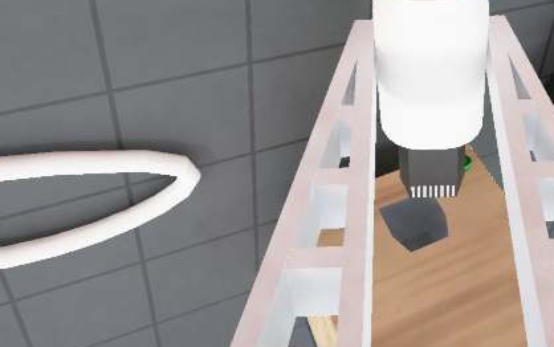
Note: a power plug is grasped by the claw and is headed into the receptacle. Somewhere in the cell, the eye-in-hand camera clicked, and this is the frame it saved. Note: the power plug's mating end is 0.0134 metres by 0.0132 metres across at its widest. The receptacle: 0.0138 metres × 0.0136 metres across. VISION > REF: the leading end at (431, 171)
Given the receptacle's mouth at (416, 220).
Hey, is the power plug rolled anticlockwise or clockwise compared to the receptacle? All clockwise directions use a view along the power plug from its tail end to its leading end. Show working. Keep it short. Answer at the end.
Across its leading end, its midline runs from (399, 172) to (463, 170)
Matched to the receptacle, that would run from (402, 183) to (459, 160)
So it's rolled about 24° clockwise
So: Clockwise
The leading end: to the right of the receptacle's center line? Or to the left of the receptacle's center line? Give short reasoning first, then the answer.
Leading end at (431, 171), receptacle at (416, 220)
Gap along the axis ≈ 22.4 mm
Pushed straight in, it lands at (428, 235)
Its miss has a component of 12.1 px to the right
Scale that way ≈ 4.33 px/mm
Offset = 12.1 / 4.33 = 2.8 mm
So: Right
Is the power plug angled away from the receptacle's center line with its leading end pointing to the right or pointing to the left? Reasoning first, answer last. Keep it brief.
Leading end at (431, 171)
30 mm back along its center line: (431, 65)
If it were straight, that would be at (437, 64)
The difference has a component of 6.5 px to the left
At about 5.51 px/mm, that's 6.5 / 5.51 = 1.2 mm
Its tail end leans asin(1.2 / 30) = 2° that way, so its leading end points to the right
So: Right
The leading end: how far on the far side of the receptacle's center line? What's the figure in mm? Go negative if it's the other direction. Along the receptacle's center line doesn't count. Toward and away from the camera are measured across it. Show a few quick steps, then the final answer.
Leading end at (431, 171), receptacle at (416, 220)
Gap along the axis ≈ 22.4 mm
Pushed straight in, it lands at (428, 235)
Its miss has a component of 13.8 px nearer to the camera
Scale that way ≈ 3.77 px/mm
Offset = 13.8 / 3.77 = 3.7 mm
So: -3.7
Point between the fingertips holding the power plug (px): (429, 31)
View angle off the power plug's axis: 38 degrees
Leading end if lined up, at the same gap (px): (419, 157)
